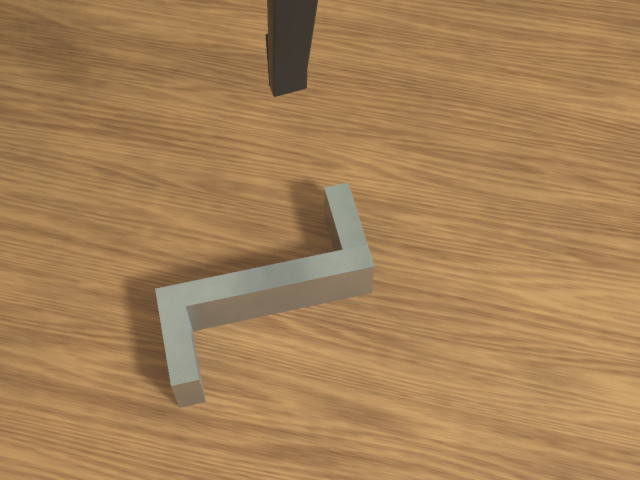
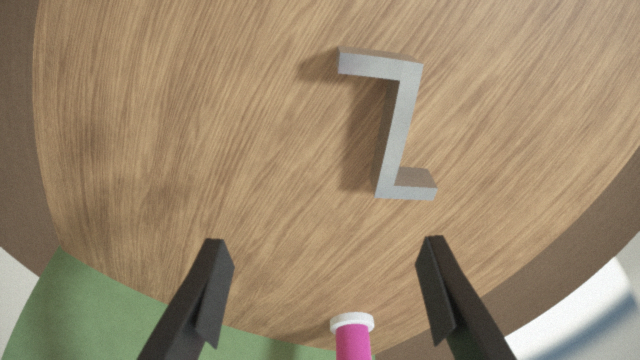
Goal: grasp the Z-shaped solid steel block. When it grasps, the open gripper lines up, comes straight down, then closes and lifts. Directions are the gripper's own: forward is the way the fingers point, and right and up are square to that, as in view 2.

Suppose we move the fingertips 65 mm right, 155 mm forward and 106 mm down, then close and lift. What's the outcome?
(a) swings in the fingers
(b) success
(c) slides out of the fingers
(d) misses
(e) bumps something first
e

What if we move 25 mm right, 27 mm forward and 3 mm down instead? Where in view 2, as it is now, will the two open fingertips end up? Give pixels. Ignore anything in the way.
(298, 211) and (450, 207)

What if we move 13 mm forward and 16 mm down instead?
(245, 253) and (403, 250)
